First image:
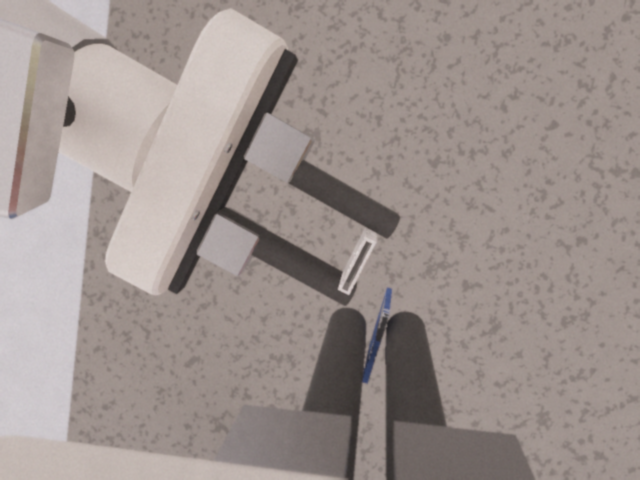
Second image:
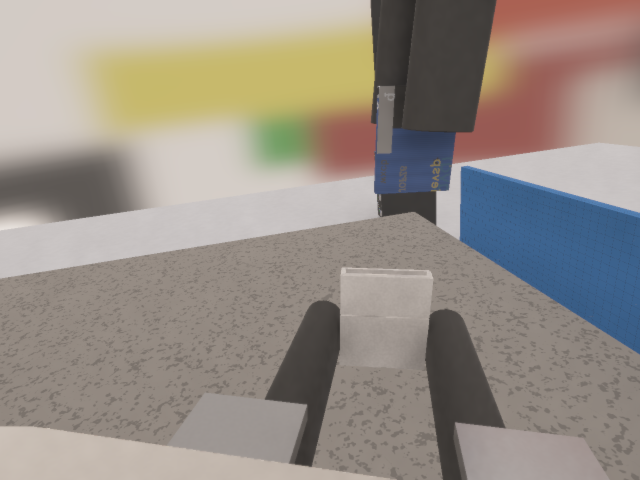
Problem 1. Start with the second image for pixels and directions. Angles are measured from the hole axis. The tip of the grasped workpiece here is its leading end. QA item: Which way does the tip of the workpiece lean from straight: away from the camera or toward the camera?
The tip leans 5° away from the camera.

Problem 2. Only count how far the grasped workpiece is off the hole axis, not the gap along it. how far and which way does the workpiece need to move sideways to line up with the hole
6.2 mm left

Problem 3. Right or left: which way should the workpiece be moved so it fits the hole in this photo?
left

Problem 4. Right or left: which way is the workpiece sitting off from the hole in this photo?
right

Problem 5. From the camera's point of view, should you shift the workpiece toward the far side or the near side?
The near side

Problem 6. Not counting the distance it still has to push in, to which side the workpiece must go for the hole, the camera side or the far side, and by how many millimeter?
To the camera side, 16.4 mm.

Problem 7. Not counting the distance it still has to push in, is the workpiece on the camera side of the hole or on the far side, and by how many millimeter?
On the far side, 16.4 mm.
